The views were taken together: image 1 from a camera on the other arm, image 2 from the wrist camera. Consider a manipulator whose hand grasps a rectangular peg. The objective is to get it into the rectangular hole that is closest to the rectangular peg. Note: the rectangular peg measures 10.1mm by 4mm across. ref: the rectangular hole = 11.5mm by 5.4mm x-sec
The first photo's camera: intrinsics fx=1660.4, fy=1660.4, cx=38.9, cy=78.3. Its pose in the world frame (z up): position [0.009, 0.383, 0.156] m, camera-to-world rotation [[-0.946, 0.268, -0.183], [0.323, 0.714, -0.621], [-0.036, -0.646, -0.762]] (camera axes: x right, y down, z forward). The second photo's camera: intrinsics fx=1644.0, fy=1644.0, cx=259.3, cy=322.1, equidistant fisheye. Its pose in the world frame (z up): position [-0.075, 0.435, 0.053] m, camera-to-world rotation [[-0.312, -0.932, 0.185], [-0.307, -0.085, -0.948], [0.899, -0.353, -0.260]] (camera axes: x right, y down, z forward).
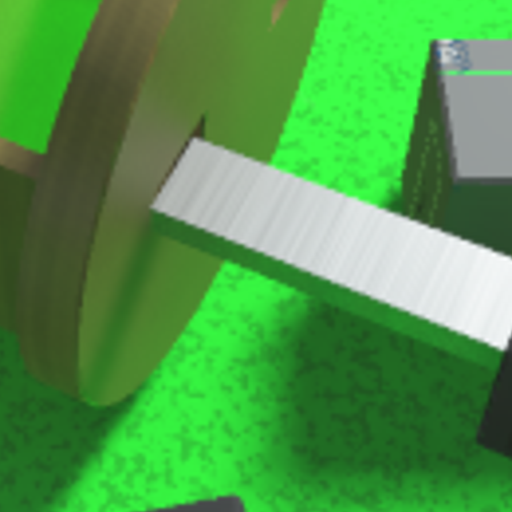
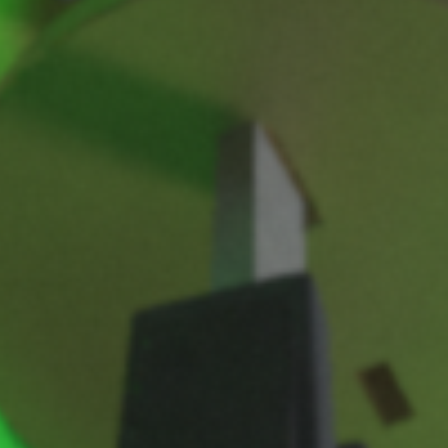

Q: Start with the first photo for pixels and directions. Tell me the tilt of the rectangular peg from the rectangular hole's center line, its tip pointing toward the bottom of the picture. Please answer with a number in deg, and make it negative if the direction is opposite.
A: +0.7
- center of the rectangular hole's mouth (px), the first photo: [180, 167]
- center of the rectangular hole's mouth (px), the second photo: [270, 186]
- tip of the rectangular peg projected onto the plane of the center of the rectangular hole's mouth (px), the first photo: [171, 183]
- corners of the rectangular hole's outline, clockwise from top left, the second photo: [218, 149], [269, 128], [321, 223], [271, 243]
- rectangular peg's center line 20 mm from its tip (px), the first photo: [355, 255]
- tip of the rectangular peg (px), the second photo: [260, 169]
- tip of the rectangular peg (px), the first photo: [172, 183]
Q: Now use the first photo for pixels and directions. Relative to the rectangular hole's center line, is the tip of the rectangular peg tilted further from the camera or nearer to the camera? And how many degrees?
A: 0.8 degrees further
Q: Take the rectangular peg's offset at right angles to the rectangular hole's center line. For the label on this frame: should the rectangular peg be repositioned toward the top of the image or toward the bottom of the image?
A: Top
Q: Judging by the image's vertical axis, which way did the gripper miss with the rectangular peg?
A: Down
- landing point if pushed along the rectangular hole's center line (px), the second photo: [260, 168]
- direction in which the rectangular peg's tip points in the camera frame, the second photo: [0.00, -0.56, 0.83]
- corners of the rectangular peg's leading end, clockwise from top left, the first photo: [194, 137], [193, 160], [151, 230], [151, 208]
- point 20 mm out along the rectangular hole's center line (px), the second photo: [268, 302]
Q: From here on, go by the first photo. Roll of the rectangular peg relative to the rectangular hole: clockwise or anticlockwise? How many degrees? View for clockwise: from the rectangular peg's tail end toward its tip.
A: 0.3 degrees anticlockwise
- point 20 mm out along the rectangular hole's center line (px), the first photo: [361, 240]
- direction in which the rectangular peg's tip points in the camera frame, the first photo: [-0.88, -0.33, 0.35]
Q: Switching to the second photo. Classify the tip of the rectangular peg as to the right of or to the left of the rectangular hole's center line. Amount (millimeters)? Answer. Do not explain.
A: 1.1 mm left
